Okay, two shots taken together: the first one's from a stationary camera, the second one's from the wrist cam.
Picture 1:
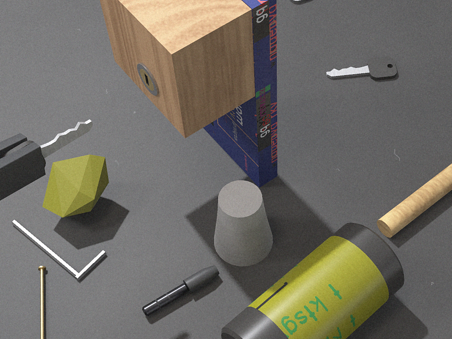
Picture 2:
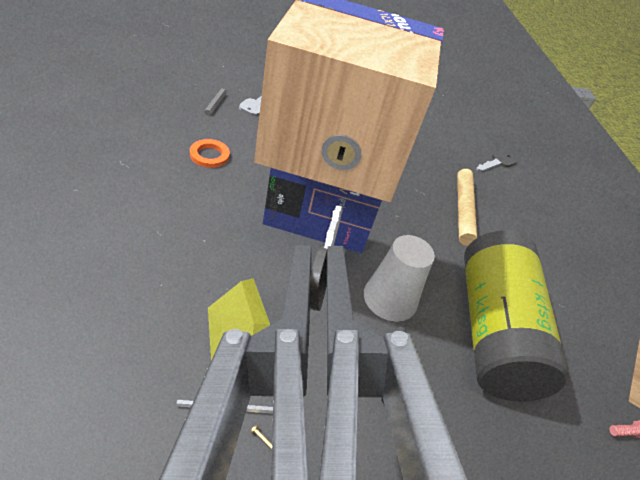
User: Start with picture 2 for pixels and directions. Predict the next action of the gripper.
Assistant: Roll the gripped key 12° clockwise, as seen from its back end. Move the gripped key 6 mm left. Then slide it straight in.
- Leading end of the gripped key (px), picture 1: [91, 121]
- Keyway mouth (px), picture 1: [146, 79]
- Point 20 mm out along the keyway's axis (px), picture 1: [115, 97]
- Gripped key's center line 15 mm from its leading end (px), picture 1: [66, 136]
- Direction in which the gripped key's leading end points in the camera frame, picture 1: [0.80, -0.53, 0.30]
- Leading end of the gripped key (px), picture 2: [338, 208]
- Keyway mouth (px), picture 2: [341, 153]
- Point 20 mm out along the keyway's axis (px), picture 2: [333, 178]
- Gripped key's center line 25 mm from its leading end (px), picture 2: [327, 249]
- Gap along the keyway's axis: 39 mm
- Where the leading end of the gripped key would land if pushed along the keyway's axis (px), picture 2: [354, 156]
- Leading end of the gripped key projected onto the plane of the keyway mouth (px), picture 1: [153, 86]
